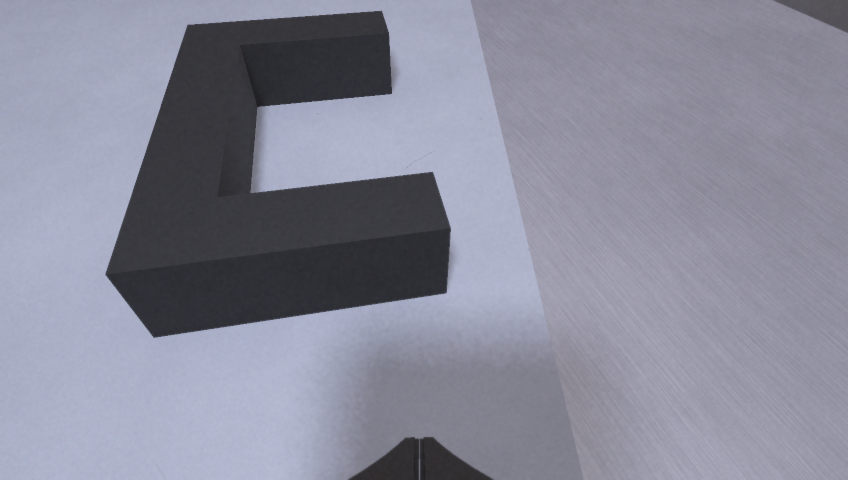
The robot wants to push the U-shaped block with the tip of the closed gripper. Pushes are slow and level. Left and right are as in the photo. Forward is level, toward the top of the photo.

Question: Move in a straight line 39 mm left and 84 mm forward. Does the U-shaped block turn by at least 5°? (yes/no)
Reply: no
